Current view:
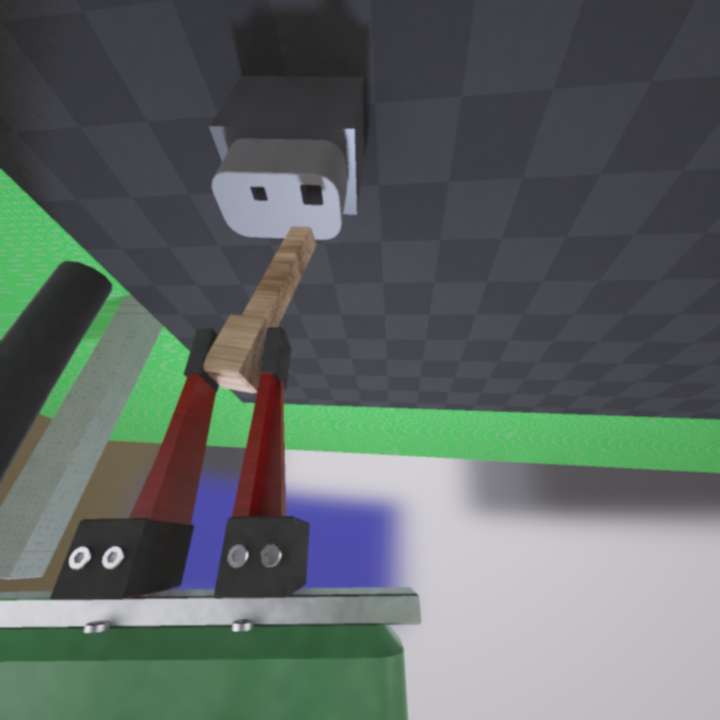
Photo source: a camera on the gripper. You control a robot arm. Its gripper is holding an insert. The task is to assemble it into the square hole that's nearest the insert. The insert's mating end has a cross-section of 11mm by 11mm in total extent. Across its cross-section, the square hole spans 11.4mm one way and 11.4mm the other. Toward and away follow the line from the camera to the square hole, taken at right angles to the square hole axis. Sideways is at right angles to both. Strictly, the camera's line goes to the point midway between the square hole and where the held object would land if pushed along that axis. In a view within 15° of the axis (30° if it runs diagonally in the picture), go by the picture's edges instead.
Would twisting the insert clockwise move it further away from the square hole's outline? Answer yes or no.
No
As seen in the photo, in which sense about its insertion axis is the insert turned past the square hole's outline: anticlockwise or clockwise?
anticlockwise
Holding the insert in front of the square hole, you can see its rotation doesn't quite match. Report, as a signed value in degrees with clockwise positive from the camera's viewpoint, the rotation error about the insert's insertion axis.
-8 degrees
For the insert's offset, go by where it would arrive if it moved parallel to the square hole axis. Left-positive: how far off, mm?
-1 mm
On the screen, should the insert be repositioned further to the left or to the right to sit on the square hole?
It should be repositioned further to the left.
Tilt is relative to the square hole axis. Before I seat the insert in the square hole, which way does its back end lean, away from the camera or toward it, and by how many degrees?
Away from the camera, by 3 degrees.
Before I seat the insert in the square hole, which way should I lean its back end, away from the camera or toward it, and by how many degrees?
Toward the camera, by 3 degrees.
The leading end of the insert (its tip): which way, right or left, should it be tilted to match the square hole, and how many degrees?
Left, 9°
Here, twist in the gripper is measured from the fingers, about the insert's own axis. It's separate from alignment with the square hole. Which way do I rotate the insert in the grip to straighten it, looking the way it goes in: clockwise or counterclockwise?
clockwise
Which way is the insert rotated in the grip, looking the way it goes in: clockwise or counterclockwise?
counterclockwise
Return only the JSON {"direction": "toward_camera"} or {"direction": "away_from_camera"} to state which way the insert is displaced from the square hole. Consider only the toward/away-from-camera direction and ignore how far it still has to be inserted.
{"direction": "away_from_camera"}
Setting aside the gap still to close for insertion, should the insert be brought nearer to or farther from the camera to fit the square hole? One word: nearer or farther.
nearer
